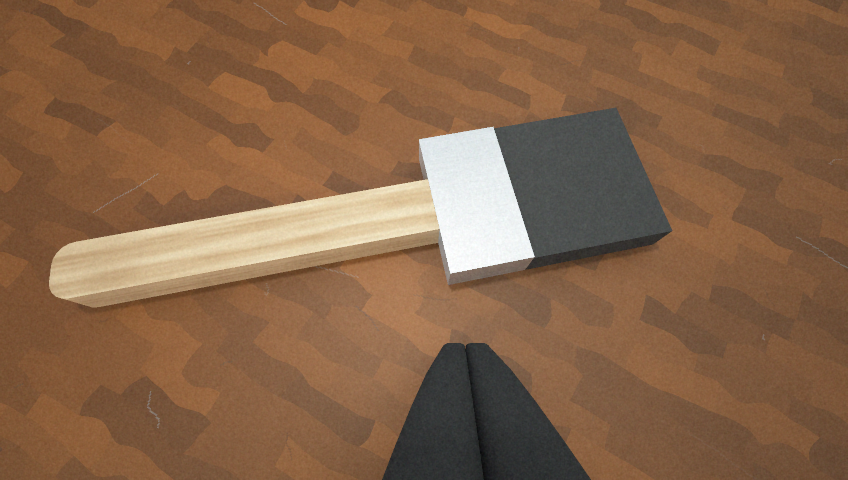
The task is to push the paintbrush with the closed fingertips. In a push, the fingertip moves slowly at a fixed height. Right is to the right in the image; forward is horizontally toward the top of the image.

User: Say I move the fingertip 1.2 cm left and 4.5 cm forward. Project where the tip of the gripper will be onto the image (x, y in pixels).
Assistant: (423, 213)

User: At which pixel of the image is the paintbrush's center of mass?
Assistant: (425, 212)

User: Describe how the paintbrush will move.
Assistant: It slides along with almost no turn.

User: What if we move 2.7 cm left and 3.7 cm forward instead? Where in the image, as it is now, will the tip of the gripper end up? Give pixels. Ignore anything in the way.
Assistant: (378, 236)

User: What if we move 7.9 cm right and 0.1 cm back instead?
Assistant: (734, 354)
